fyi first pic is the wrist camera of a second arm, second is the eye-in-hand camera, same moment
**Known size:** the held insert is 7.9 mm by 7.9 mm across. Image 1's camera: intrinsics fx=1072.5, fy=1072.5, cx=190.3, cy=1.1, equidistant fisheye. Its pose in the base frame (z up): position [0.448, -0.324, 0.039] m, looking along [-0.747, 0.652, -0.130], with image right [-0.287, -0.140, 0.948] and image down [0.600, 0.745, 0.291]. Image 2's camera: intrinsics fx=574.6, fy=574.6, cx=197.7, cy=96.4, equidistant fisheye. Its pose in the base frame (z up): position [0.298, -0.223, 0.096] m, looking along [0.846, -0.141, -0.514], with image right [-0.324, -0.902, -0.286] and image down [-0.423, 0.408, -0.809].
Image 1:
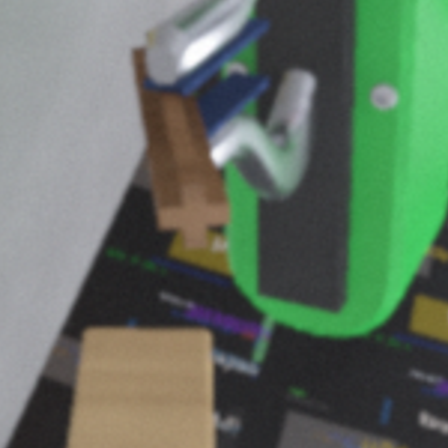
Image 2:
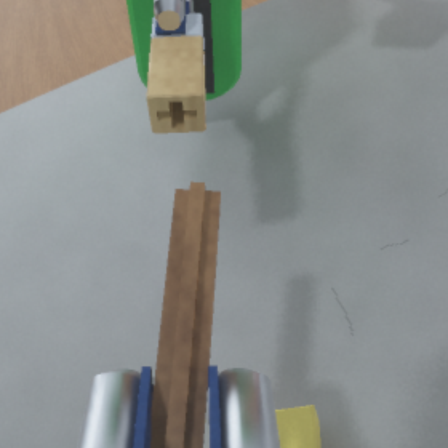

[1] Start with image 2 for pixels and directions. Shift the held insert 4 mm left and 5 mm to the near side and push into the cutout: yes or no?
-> No. That move goes the wrong way. Swing the held insert's tail end 5° right and 6° to the near side, pivoting on its leading end. Shift the held insert 4 mm left and 5 mm to the far side. Then push it straight in.
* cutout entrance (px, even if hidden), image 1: x=148, y=375
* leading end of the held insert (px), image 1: x=194, y=216
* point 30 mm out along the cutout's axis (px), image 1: x=157, y=219
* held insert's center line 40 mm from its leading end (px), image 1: x=166, y=101
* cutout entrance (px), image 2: x=176, y=115
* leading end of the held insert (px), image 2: x=198, y=193
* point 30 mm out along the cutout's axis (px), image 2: x=174, y=241
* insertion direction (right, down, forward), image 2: [-0.01, -0.71, 0.70]
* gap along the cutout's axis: 23 mm
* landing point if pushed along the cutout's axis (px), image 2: x=197, y=99
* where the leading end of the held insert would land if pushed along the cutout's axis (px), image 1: x=195, y=338
